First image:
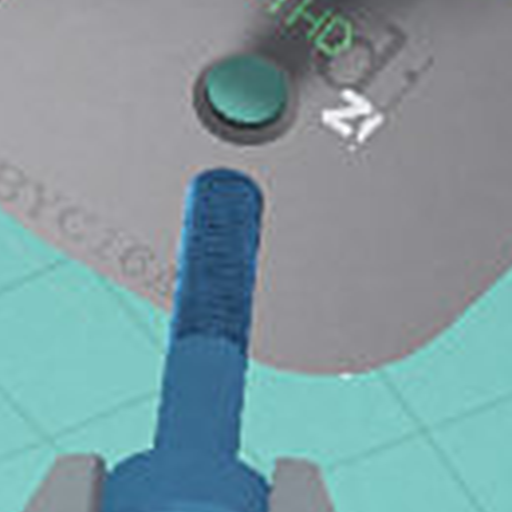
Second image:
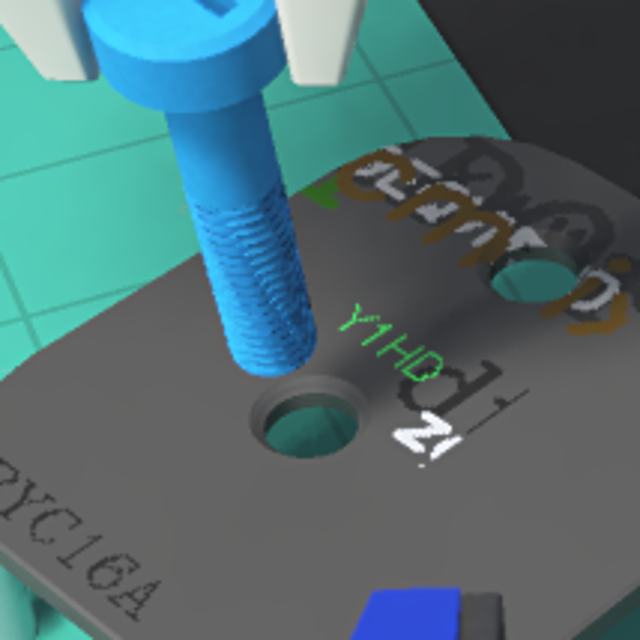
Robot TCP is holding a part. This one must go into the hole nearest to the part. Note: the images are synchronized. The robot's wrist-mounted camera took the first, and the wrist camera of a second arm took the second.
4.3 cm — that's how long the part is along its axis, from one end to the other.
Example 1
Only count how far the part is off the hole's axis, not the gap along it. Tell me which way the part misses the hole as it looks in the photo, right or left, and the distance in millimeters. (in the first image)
Left, 0.7 millimeters
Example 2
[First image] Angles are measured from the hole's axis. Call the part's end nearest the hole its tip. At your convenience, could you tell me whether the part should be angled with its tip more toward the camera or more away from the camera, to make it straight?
Away
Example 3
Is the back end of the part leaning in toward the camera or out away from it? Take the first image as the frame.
away
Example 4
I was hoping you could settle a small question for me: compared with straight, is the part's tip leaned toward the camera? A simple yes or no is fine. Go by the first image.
Yes
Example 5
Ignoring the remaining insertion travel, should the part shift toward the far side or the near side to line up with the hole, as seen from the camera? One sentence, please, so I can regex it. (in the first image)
It should shift toward the near side.
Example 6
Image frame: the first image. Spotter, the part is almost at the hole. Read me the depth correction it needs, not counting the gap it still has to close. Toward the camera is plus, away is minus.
+3.7 mm
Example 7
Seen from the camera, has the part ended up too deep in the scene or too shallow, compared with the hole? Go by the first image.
Too deep
